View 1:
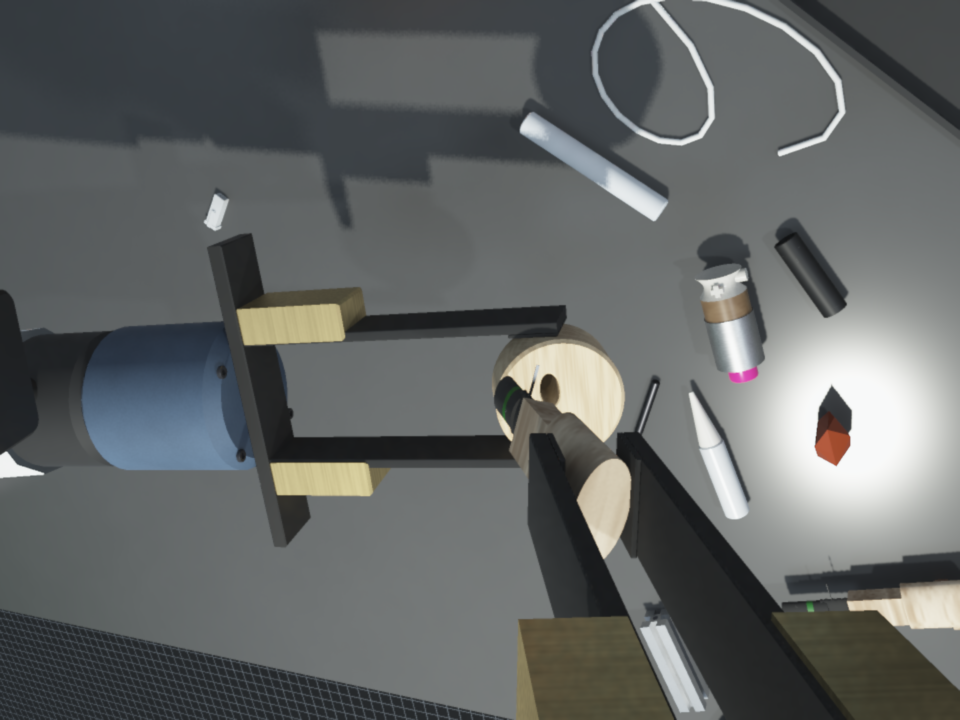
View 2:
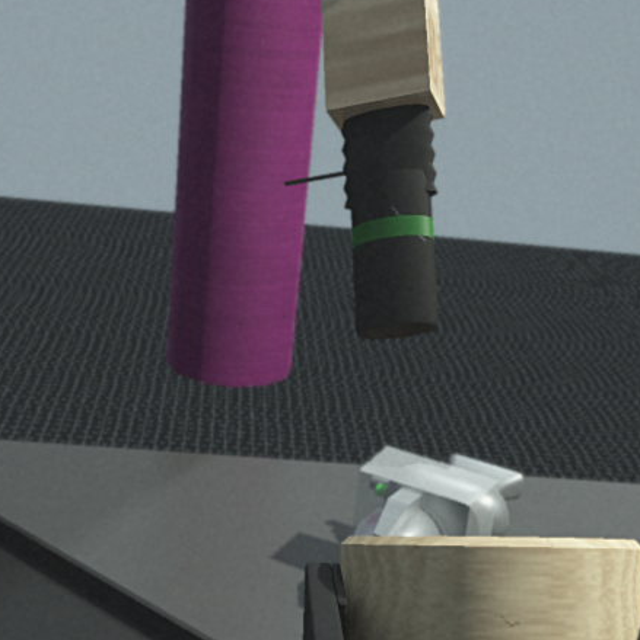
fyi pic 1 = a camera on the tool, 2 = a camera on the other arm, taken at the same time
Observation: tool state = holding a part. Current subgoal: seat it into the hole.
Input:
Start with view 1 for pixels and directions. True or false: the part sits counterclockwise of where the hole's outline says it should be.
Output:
False.
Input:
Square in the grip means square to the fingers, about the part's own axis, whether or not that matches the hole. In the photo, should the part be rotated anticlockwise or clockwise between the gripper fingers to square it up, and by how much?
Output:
It should be rotated 14° anticlockwise between the fingers.
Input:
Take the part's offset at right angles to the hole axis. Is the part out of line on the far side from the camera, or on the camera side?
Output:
On the camera side, 14.4 mm.
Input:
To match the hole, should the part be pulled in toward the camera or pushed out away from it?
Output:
Pushed out
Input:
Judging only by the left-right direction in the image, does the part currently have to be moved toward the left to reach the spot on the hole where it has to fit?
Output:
No
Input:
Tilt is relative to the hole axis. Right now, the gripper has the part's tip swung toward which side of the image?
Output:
Left
